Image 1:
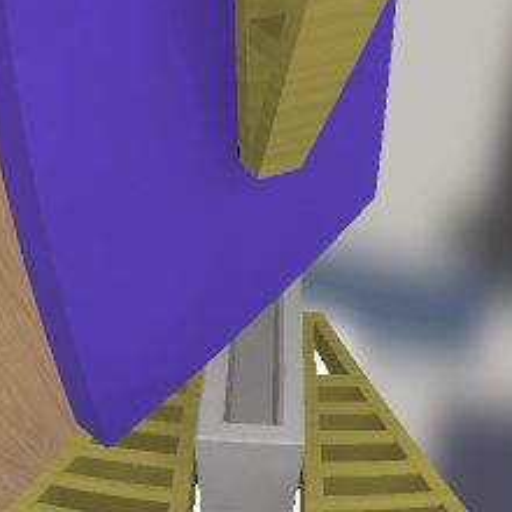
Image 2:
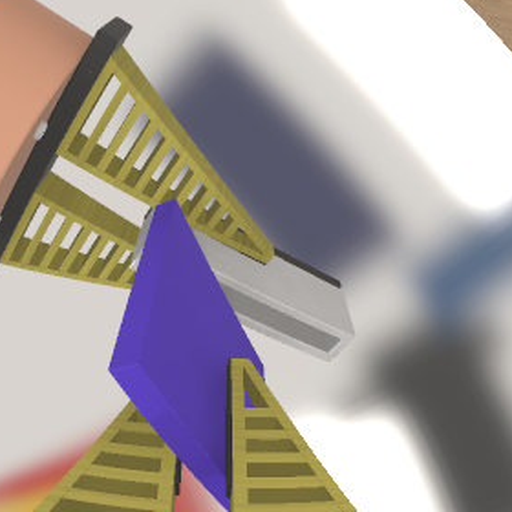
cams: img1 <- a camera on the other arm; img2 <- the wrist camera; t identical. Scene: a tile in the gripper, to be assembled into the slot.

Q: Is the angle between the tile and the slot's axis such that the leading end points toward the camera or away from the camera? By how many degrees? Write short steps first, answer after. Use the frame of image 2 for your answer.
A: If it were straight, the tile would be seen about 39° from end-on
It's seen about 37° from end-on
Its rear end leans 39 - 37 = 2° toward the camera, so its leading end points away from the camera
So: away, 2°
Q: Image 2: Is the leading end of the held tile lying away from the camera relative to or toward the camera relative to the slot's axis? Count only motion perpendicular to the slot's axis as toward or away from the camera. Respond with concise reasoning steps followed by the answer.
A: Image 2: leading end at (214, 294), slot at (248, 308)
Image 1: leading end at (252, 298), slot at (259, 255)
Let g be the gap along the axis, d the offset away from image 2's camera, and s the offset to the right in image 2
s ≈ -9.7 mm
In image 2 it looks -4.3 mm out along the axis: 0.65 g + 0.75 d + 0.04 s = -4.3
In image 1 it looks -0.6 mm across the axis (right is positive): 0.84 d - 0.54 s = -0.6
Solving: g = 2.0 mm, d = -7.0 mm
So: toward
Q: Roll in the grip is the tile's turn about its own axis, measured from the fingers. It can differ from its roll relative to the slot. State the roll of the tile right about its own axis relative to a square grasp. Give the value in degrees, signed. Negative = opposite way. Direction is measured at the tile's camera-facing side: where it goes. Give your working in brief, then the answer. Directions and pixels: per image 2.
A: Across its leading end, its midline runs from (205, 297) to (223, 292)
Square in the fingers, that would run from (204, 294) to (224, 295)
So it's rolled about 25° left
So: -25
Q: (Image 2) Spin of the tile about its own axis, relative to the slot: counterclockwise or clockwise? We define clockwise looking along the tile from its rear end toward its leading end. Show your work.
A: Across its leading end, its midline runs from (205, 297) to (223, 292)
Matched to the slot, that would run from (209, 301) to (219, 288)
So it's rolled about 35° clockwise
So: clockwise
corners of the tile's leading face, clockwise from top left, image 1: (76, 423), (348, 187), (375, 198), (108, 450)
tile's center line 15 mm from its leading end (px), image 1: (252, 223)
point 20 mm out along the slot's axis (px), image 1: (264, 154)
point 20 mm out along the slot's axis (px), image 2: (250, 357)
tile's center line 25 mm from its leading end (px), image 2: (211, 355)
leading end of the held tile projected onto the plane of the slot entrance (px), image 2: (214, 290)
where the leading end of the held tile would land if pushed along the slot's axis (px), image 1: (252, 307)
